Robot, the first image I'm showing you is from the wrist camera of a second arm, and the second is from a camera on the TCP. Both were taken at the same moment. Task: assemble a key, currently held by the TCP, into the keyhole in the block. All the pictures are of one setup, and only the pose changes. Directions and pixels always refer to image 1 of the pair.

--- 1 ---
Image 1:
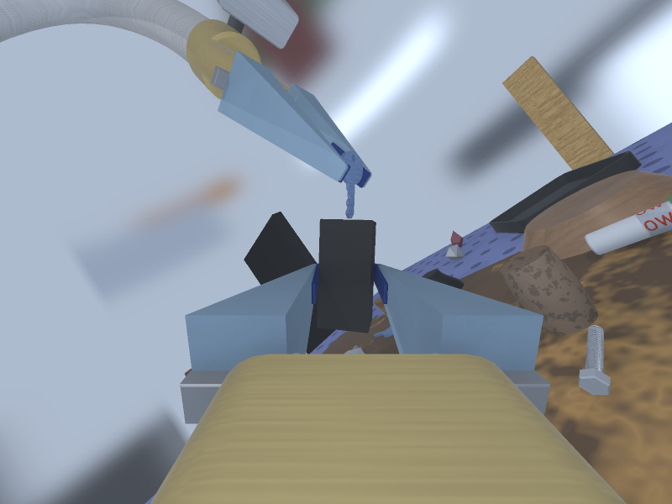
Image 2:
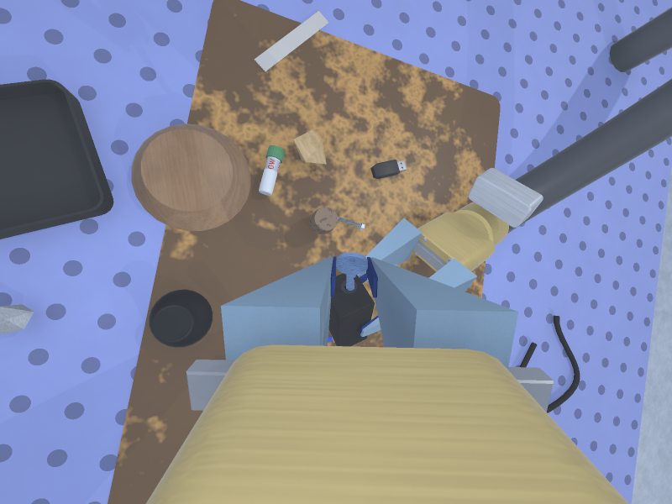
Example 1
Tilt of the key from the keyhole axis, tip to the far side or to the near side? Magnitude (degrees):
0 deg
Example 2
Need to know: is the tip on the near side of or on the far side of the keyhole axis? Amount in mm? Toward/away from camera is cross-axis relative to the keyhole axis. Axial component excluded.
Far side, 1.1 mm
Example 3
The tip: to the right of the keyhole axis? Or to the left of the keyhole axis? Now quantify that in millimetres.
Left, 3.1 mm
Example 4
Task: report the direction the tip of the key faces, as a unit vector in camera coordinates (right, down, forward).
[-0.03, 1.00, 0.07]
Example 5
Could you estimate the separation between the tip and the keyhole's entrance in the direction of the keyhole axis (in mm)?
1.3 mm

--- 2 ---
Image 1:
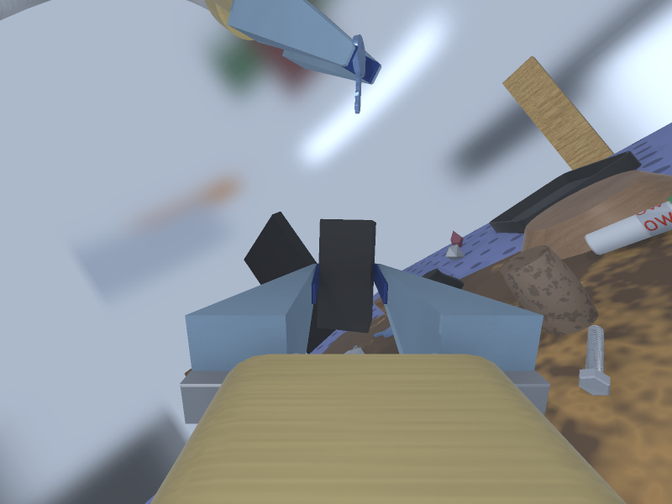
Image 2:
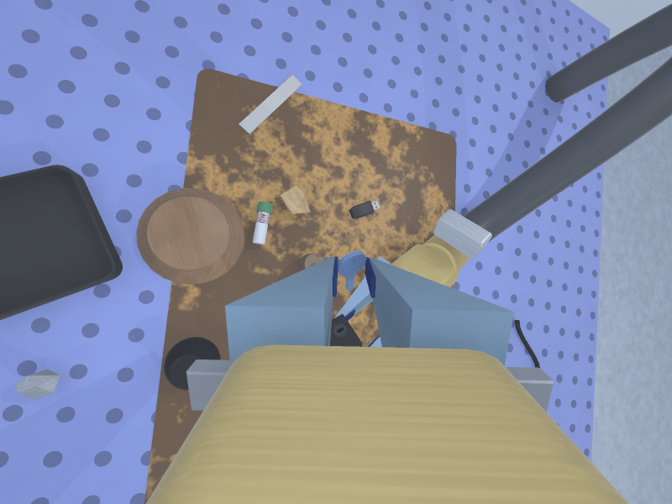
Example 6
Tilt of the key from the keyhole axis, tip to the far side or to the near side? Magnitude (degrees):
0 deg
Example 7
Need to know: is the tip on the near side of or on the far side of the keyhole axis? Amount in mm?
Near side, 8.4 mm
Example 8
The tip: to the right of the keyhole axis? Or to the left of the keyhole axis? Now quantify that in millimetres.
Left, 0.5 mm
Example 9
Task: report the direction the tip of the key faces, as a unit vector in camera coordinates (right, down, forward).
[-0.03, 1.00, 0.07]
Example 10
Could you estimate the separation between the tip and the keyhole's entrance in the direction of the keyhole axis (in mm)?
64.5 mm

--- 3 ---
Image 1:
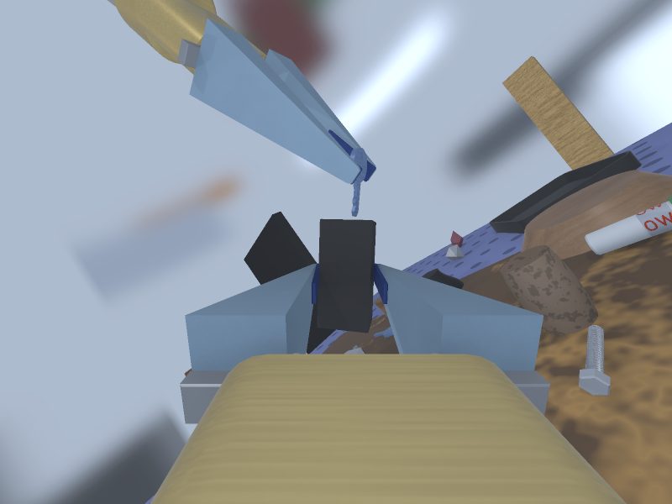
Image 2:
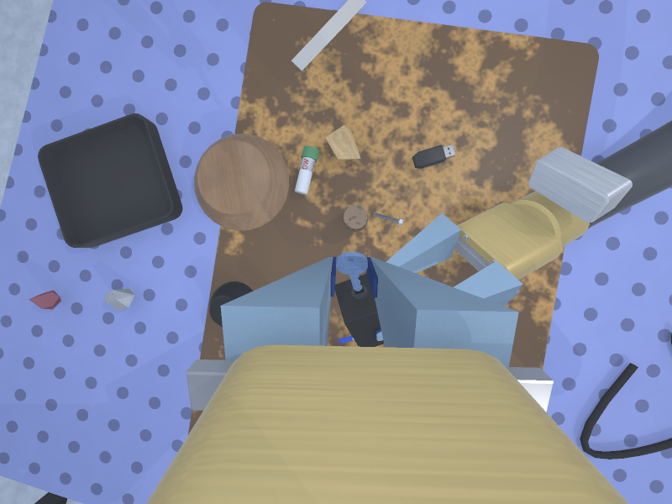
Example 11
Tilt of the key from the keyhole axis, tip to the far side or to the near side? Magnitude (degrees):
Far side, 4 deg
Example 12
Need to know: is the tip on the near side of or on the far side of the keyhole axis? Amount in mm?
Far side, 0.3 mm
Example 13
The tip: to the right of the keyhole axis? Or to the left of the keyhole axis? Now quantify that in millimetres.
Right, 0.1 mm
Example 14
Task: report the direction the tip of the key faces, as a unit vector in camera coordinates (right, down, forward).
[-0.07, 0.99, 0.15]
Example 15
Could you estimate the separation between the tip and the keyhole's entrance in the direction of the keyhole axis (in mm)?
2.6 mm
